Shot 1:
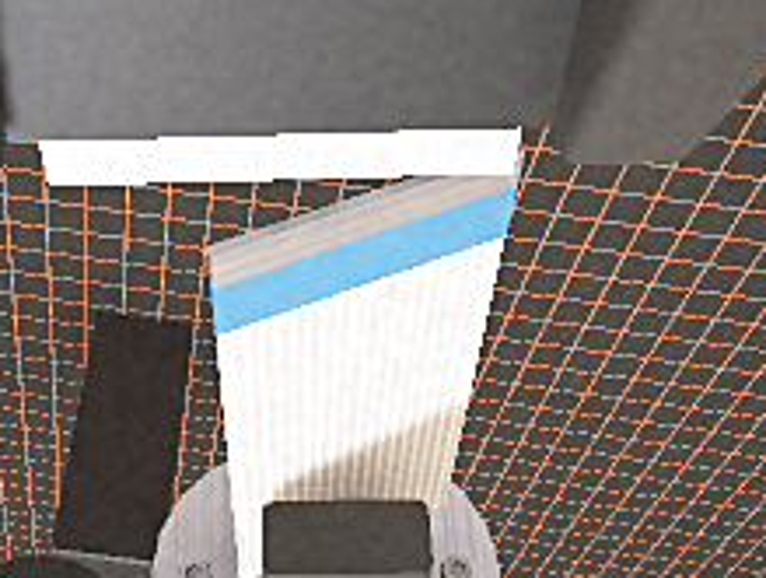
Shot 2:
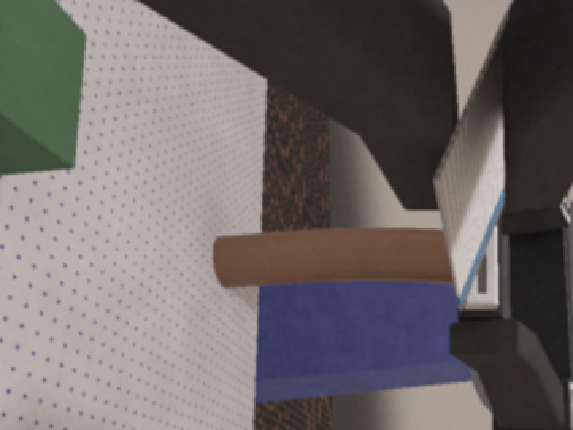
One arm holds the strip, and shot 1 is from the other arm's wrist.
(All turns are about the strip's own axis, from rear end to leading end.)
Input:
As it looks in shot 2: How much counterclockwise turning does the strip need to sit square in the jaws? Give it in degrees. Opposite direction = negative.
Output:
21
